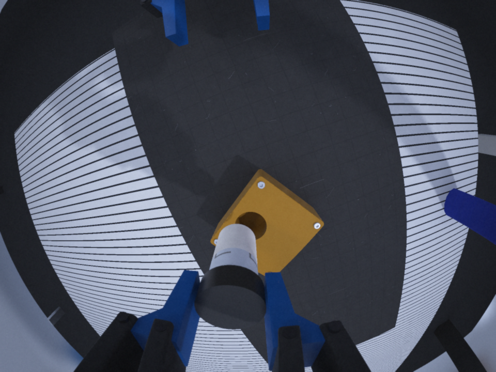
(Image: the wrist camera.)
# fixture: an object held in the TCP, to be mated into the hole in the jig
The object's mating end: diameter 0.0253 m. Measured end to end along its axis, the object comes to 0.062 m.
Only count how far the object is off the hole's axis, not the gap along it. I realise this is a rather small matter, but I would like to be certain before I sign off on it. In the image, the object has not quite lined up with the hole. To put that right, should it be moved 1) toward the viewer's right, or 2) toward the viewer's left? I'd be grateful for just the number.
1
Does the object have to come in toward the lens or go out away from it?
out
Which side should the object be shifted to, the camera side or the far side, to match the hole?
The far side, 2.8 mm.
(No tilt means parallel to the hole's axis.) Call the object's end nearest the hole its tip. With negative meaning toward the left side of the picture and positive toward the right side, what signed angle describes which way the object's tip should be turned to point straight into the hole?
+3°
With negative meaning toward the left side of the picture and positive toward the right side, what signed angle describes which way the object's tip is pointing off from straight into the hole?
-3°
